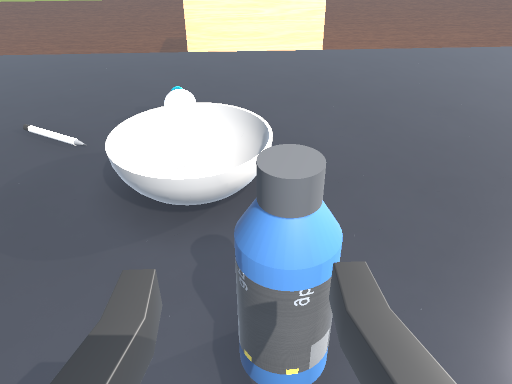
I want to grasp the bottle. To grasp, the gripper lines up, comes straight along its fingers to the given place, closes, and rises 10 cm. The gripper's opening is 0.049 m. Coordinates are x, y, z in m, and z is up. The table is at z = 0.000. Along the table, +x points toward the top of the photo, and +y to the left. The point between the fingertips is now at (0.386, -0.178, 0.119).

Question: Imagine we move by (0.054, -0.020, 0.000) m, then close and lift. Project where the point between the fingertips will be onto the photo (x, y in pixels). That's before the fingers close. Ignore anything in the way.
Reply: (300, 181)

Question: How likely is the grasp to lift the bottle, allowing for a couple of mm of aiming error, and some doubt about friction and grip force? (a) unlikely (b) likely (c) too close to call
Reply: a
